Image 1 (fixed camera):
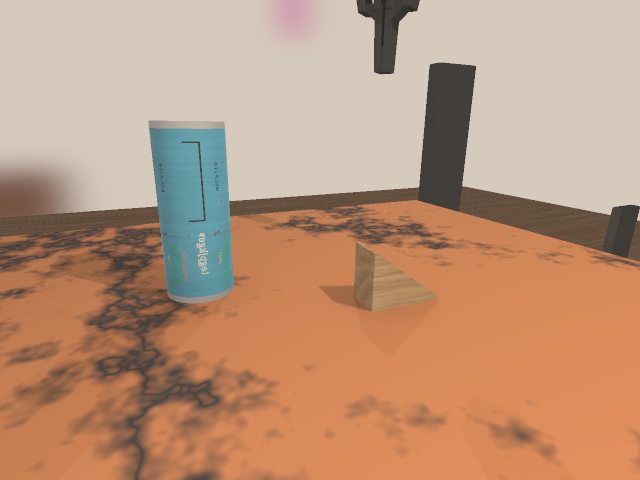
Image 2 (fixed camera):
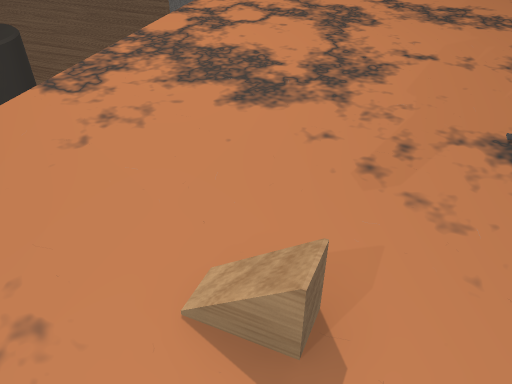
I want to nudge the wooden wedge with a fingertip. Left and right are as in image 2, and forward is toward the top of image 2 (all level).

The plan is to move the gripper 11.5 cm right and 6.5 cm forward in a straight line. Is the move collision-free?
Yes
